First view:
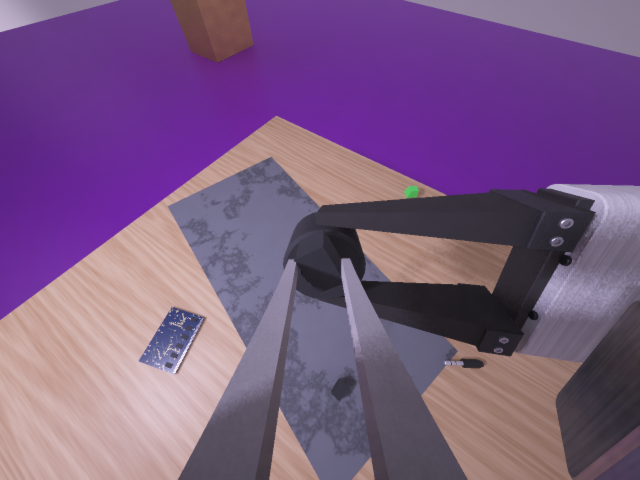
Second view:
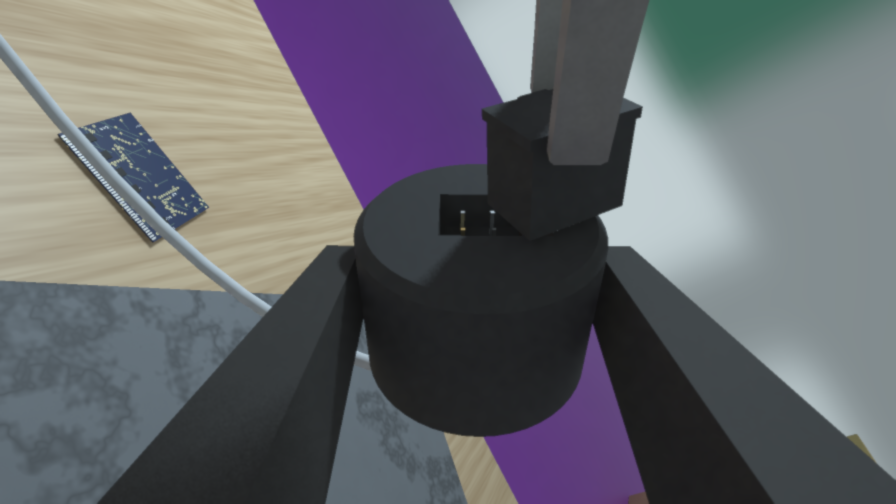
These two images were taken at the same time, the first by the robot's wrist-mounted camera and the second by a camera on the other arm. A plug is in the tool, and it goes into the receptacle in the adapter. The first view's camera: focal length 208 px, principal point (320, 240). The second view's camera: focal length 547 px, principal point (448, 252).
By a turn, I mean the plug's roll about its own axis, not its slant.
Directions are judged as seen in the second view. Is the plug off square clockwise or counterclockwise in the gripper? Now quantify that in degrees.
Counterclockwise, 28°
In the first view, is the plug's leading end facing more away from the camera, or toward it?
Away
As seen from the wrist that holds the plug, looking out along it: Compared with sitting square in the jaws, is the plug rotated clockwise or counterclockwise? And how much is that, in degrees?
Counterclockwise, 28°
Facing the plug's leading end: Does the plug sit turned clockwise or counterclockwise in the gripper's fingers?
Clockwise
